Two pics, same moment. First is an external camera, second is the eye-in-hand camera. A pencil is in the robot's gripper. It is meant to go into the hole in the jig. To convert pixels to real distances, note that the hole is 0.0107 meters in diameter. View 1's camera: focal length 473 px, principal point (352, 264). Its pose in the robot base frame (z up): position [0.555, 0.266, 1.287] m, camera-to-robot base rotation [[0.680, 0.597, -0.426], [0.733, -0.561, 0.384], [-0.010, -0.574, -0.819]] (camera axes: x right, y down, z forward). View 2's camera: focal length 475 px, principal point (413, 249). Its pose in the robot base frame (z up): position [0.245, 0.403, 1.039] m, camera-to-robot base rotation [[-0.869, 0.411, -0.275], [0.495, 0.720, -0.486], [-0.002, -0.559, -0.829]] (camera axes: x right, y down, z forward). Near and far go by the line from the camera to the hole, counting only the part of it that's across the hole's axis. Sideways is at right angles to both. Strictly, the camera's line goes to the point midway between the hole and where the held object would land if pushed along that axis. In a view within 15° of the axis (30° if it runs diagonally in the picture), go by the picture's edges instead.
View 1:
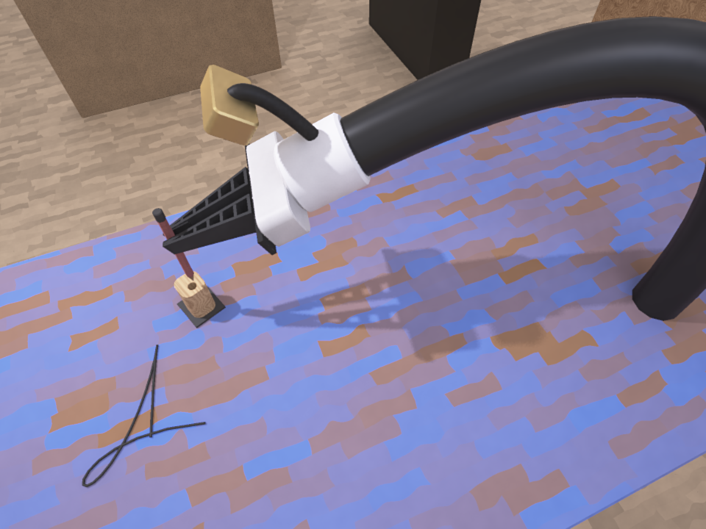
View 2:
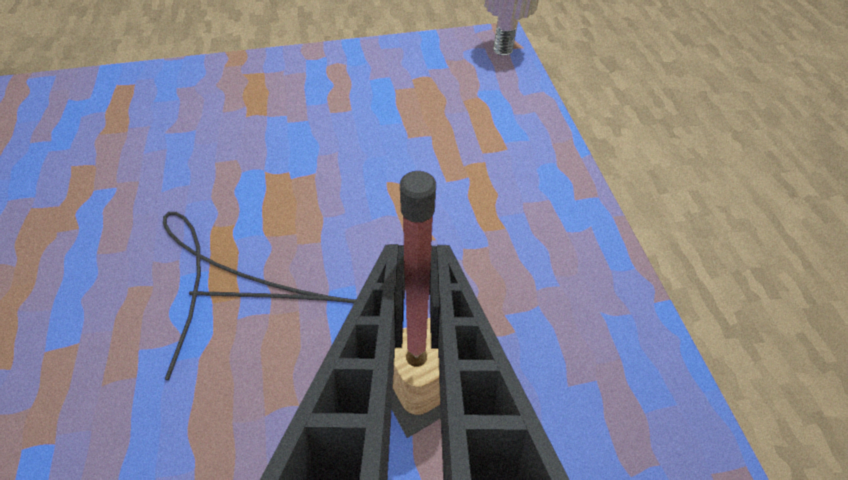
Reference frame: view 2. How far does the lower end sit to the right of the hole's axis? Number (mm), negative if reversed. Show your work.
Lower end at (416, 356), hole at (416, 356)
Gap along the axis ≈ 10.7 mm
Pushed straight in, it lands at (416, 364)
Its miss has a component of 0.1 px right
Scale that way ≈ 2.02 px/mm
Offset = 0.1 / 2.02 = 0.0 mm
=> 0.0
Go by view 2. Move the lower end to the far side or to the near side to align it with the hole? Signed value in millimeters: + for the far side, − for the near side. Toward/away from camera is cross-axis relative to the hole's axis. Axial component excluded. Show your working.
View 2: lower end at (416, 356), hole at (416, 356)
View 1: lower end at (193, 280), hole at (192, 286)
Let g be the gap along the axis, d the offset away from view 2's camera, and s the offset to the right in view 2
s ≈ 0.0 mm
In view 2 it looks -0.1 mm out along the axis: 0.36 g + 0.93 d = -0.1
In view 1 it looks 5.3 mm out along the axis: 0.6 g + 0.28 d + 0.75 s = 5.3
Solving: g = 10.8 mm, d = -4.3 mm
=> 4.3
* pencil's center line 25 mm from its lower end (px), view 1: (187, 268)
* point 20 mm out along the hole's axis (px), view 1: (187, 276)
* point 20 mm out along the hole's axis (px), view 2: (416, 340)
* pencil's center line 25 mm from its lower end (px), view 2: (416, 335)
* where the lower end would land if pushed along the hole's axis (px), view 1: (195, 285)
